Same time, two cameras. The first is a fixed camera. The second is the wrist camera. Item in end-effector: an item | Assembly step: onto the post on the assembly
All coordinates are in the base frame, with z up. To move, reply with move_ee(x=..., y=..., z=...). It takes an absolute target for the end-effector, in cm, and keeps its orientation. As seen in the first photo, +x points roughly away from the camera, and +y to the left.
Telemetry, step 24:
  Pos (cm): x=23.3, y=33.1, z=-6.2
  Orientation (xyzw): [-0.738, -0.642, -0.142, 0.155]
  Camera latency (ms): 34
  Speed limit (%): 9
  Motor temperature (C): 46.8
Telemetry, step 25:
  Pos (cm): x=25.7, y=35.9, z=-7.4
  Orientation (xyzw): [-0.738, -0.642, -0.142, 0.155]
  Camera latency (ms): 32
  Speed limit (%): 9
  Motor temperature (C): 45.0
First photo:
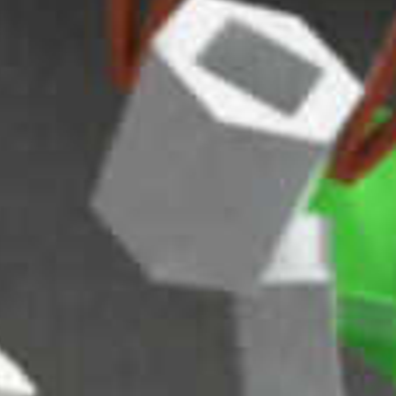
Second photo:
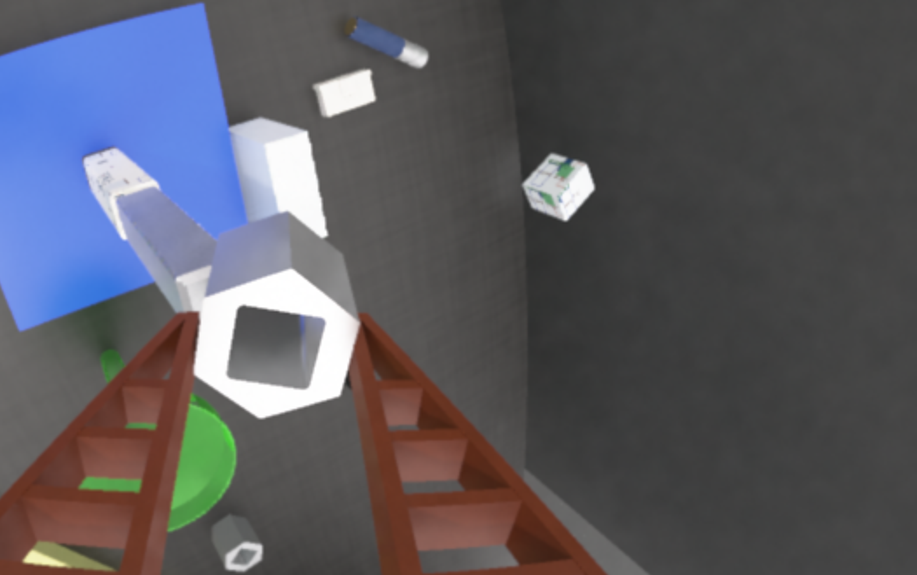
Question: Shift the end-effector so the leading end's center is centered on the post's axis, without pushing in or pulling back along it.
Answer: move_ee(x=26.1, y=34.9, z=-7.4)
